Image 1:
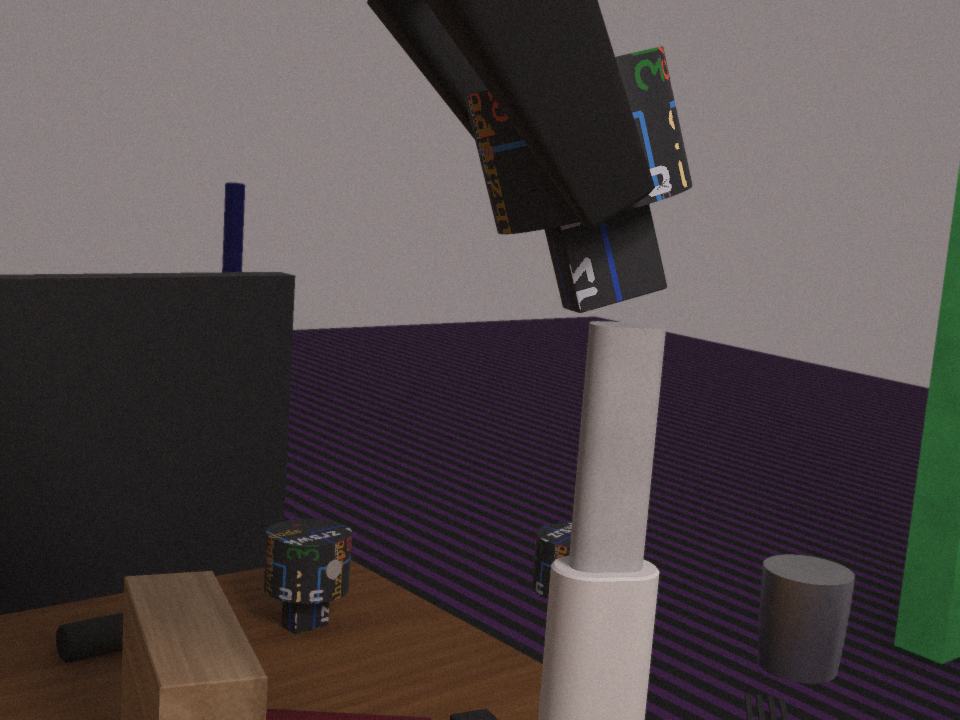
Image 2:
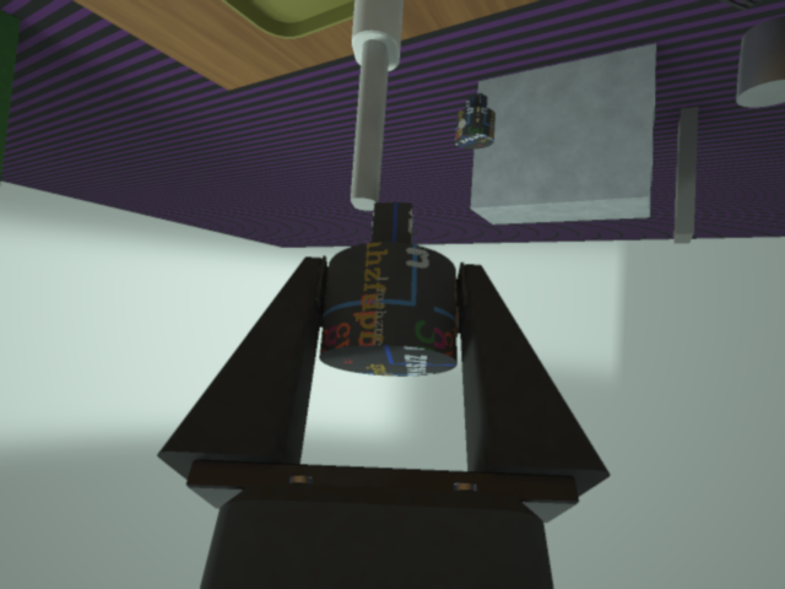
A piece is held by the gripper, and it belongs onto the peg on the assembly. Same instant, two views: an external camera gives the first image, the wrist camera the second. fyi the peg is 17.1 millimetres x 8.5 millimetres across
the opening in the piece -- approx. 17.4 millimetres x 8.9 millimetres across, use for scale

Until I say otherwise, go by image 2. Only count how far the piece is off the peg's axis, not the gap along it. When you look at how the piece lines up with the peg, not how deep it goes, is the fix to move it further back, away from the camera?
Yes
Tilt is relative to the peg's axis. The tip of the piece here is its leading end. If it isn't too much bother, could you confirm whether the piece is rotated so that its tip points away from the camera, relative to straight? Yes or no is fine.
Yes
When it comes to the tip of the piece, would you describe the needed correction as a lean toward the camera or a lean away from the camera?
Toward
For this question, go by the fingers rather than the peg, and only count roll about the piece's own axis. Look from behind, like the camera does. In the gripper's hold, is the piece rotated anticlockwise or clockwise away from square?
It's rotated anticlockwise by 5 degrees.
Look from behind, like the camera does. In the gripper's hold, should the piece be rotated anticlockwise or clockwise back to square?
It should be rotated clockwise by 5 degrees.
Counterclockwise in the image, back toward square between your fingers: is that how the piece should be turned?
No
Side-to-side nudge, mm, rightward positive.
-10.9 mm
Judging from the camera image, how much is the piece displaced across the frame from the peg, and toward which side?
10.9 mm toward the right
